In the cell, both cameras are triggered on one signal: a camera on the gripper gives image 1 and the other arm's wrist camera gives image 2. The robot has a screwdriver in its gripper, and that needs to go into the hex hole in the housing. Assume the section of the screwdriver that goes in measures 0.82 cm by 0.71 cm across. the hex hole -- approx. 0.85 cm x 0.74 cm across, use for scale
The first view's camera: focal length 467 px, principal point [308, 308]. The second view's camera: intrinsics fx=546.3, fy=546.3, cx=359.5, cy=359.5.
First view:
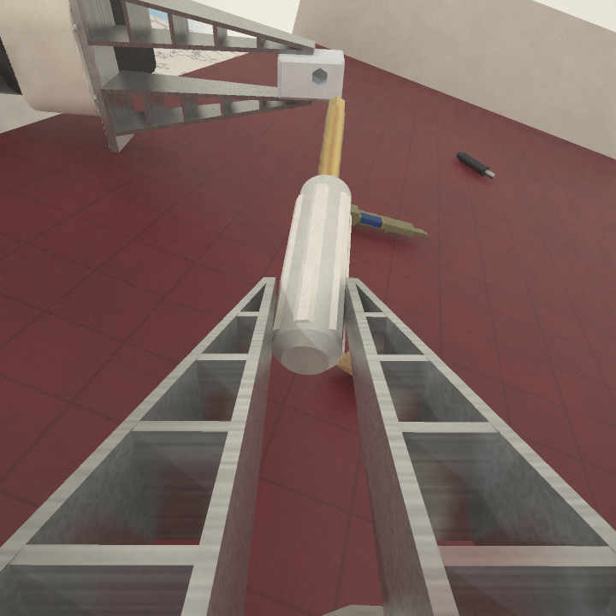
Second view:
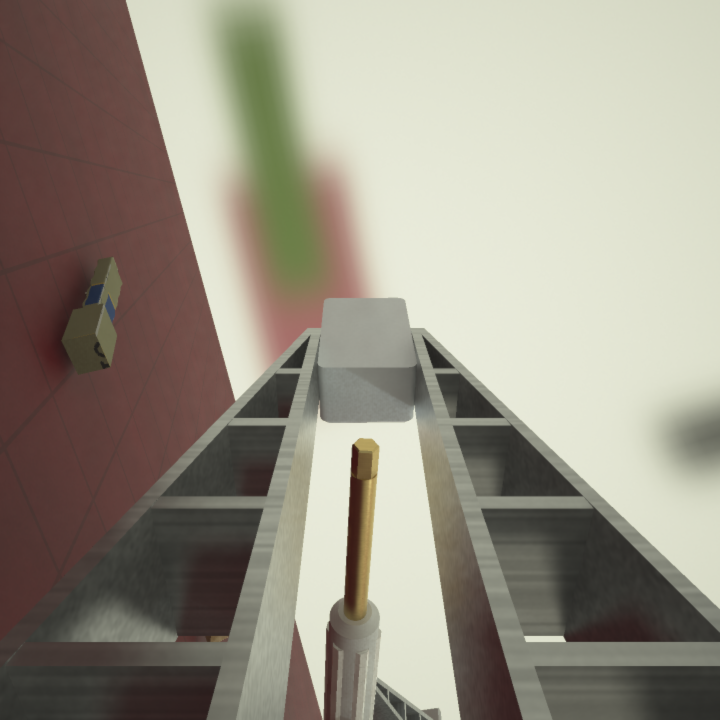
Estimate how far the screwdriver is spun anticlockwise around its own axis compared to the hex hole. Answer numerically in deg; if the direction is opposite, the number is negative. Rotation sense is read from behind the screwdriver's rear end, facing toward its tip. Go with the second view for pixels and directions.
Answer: 2
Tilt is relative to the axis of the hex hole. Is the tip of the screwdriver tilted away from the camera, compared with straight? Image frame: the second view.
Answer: Yes
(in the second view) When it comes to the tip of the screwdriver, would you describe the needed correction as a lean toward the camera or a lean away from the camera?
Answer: Toward
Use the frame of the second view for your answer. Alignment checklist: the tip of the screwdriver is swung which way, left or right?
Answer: right
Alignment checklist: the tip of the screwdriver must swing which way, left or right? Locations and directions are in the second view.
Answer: left
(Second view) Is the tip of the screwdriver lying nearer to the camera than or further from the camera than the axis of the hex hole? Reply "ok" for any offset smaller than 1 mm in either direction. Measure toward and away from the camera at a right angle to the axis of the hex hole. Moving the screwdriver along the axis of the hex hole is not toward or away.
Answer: further
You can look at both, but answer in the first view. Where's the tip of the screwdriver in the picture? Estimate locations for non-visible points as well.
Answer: [337, 104]
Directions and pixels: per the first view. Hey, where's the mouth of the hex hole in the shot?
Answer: [319, 77]
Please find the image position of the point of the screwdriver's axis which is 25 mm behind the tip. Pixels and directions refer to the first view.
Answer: [333, 130]
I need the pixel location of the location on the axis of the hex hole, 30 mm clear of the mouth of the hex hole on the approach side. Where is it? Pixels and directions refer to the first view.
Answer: [320, 100]
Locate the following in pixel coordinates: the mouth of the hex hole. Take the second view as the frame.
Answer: [373, 375]
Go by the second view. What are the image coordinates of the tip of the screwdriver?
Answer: [365, 444]
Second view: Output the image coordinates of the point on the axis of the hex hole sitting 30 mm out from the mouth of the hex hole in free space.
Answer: [372, 463]
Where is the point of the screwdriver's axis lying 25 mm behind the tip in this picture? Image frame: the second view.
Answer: [361, 509]
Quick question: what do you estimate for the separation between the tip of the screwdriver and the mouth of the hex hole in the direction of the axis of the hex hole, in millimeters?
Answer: 30
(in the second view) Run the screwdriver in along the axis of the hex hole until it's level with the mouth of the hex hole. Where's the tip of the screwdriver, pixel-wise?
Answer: [366, 359]
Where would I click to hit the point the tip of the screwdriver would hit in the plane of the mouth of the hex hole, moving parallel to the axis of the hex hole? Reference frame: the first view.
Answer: [334, 81]
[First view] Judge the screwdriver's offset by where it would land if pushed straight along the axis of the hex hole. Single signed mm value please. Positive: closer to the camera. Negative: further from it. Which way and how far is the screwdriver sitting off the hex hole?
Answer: -3
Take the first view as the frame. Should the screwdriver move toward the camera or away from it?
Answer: toward
